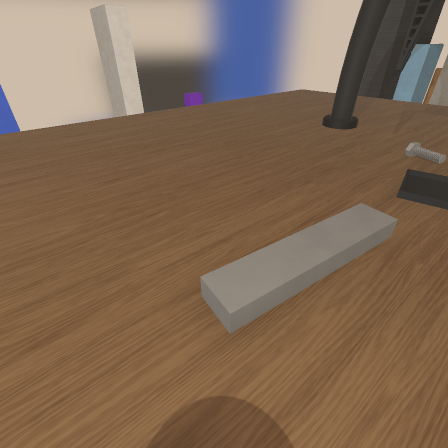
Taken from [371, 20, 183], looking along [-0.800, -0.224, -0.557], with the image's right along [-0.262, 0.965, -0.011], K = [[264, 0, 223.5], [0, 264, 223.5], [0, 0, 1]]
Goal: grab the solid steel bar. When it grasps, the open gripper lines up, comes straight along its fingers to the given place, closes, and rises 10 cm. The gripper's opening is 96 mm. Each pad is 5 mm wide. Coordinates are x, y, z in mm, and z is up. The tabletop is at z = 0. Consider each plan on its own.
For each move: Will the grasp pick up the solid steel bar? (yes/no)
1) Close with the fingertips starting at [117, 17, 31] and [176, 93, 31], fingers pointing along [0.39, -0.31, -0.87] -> no
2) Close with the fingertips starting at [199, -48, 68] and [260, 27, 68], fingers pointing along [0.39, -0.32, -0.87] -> no
